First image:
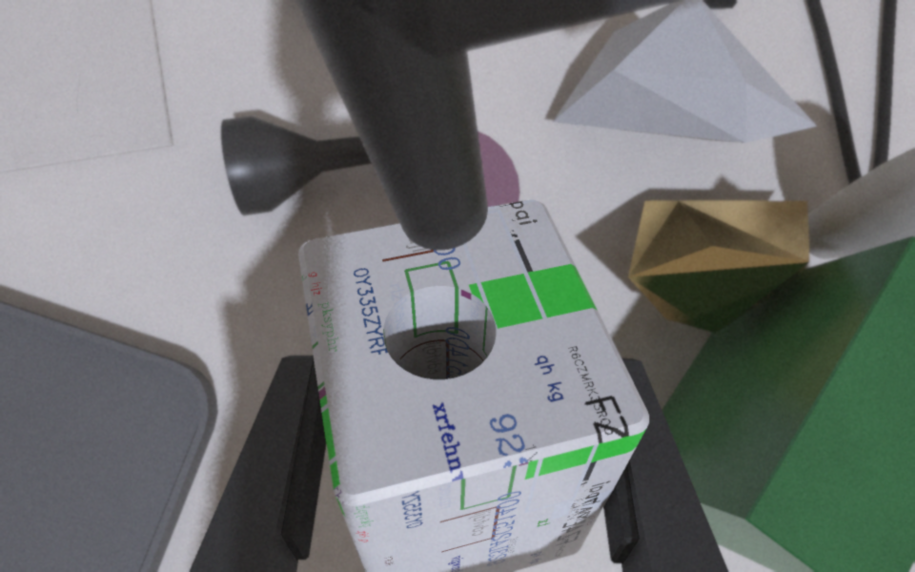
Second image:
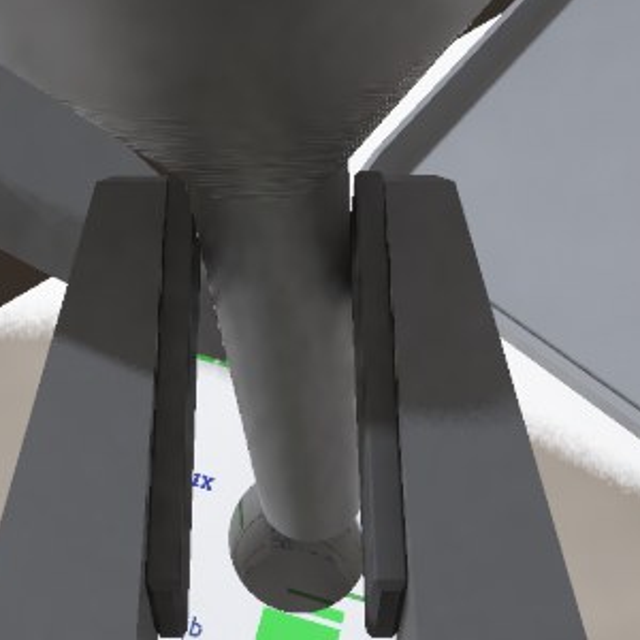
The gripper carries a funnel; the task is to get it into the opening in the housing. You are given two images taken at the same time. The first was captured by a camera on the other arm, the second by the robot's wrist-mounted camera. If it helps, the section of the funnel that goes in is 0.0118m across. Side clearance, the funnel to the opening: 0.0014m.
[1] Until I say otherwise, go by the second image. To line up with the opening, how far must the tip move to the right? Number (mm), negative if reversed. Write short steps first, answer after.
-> Tip at (311, 492), opening at (299, 538)
Gap along the axis ≈ 20.3 mm
Pushed straight in, it lands at (307, 551)
Its miss has a component of 8.3 px to the right
Scale that way ≈ 9.7 px/mm
Offset = 8.3 / 9.7 = 0.9 mm
=> -0.9
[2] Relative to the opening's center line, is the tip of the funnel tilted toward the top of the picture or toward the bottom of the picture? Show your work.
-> Tip at (311, 492)
50 mm back along its center line: (258, 111)
If it were straight, that would be at (326, 255)
The difference has a component of 154.8 px toward the top of the picture
At about 13.57 px/mm, that's 154.8 / 13.57 = 11.4 mm
Its rear end leans asin(11.4 / 50) = 13° that way, so its tip points toward the bottom of the picture
=> Down
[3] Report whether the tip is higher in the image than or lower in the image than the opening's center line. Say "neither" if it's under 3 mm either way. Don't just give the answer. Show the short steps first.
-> Tip at (311, 492), opening at (299, 538)
Gap along the axis ≈ 20.3 mm
Pushed straight in, it lands at (307, 551)
Its miss has a component of 13.0 px toward the bottom of the picture
Scale that way ≈ 10.05 px/mm
Offset = 13.0 / 10.05 = 1.3 mm
=> neither
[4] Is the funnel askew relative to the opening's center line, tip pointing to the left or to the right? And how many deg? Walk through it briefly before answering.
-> Tip at (311, 492)
50 mm back along its center line: (258, 111)
If it were straight, that would be at (326, 255)
The difference has a component of 65.3 px to the left
At about 15.27 px/mm, that's 65.3 / 15.27 = 4.3 mm
Its rear end leans asin(4.3 / 50) = 5° that way, so its tip points to the right
=> Right, 5°
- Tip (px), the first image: (443, 211)
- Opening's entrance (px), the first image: (439, 330)
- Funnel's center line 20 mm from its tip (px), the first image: (402, 70)
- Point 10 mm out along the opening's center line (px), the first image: (438, 282)
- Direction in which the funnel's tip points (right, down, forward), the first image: [0.14, 0.45, 0.88]
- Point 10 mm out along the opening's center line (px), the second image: (300, 510)
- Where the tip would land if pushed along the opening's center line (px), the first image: (444, 321)
